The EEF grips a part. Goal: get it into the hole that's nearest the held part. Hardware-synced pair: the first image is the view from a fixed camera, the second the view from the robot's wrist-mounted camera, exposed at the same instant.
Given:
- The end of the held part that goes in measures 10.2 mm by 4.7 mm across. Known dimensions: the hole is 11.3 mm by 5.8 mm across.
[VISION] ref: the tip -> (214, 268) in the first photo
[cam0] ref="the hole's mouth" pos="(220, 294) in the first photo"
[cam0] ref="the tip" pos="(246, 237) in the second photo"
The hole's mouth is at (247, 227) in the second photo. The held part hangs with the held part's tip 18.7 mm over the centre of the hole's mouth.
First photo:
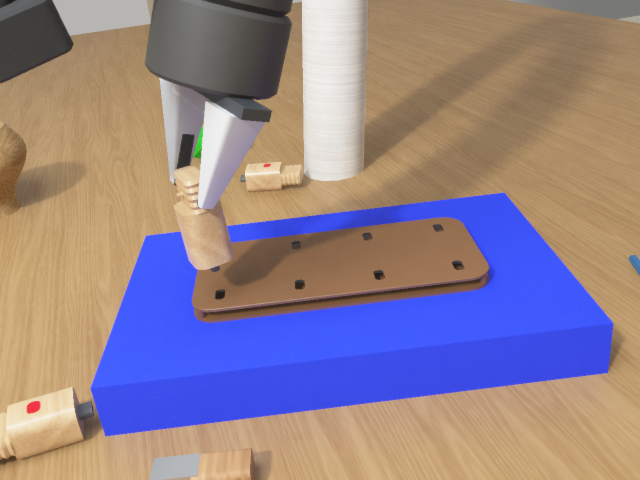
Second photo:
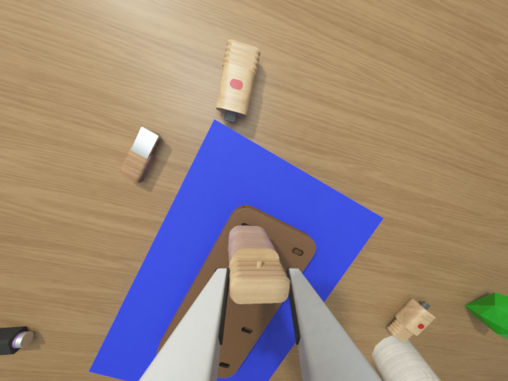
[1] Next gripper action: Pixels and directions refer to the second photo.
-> Tilt the part's tail end 3° left and 2° away from the camera, pivoting on its tip. Roll it 23° clockwise, as seen from its tail end. Move the part 2.0 mm right and 1.6 mm away from the camera. Then guide it straight in.
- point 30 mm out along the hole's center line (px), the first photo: (211, 248)
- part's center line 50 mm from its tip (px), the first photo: (192, 186)
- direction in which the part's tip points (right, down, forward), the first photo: [0.17, 0.89, 0.43]
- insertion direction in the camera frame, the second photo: [-0.11, -0.24, 0.96]
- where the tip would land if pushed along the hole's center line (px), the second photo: (244, 226)
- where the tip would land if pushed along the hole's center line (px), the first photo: (219, 296)
